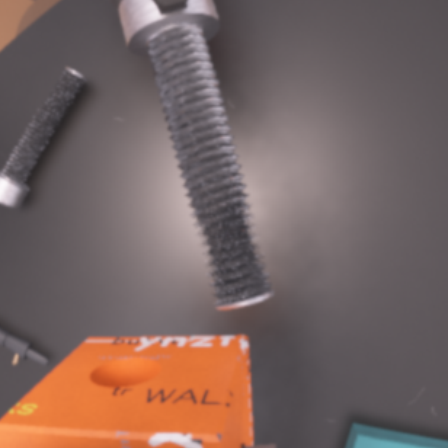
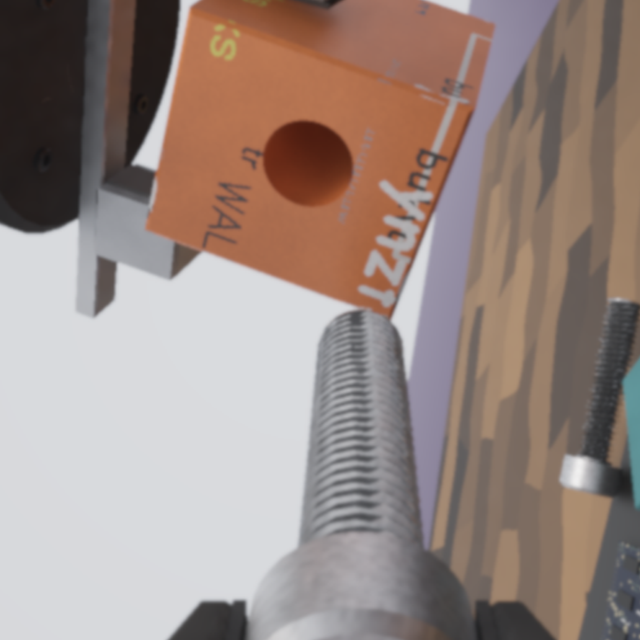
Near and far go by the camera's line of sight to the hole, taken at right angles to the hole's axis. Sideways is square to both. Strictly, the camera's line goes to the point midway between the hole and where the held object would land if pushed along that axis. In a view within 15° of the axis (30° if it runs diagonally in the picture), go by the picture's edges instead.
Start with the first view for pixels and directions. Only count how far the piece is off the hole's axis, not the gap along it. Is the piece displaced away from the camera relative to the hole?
Yes

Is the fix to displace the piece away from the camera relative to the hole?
No

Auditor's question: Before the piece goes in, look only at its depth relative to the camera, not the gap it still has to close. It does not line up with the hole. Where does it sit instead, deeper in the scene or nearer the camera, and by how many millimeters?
Deeper in the scene, 13 mm

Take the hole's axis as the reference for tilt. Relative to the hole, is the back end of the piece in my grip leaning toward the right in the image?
No

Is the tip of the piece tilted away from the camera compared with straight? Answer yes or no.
no

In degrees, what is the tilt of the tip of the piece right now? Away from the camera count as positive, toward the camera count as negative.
-10°

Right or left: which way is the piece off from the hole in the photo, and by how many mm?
Right, 30 mm

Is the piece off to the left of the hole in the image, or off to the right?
It's off to the right.

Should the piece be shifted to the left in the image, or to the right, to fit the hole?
It should be shifted to the left.
